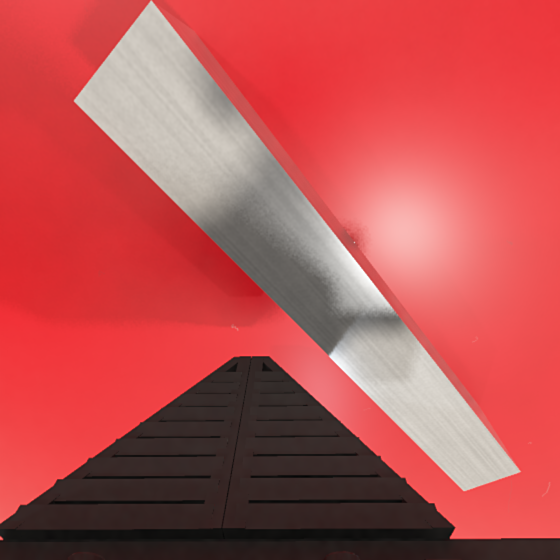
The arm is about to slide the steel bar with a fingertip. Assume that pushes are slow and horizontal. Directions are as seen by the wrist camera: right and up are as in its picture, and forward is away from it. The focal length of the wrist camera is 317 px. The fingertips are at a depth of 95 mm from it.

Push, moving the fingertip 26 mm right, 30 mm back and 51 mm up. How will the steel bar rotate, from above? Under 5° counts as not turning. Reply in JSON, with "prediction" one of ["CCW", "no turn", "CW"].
{"prediction": "CW"}

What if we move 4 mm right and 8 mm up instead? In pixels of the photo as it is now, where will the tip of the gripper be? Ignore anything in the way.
(267, 336)

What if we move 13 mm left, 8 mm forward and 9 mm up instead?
(215, 329)
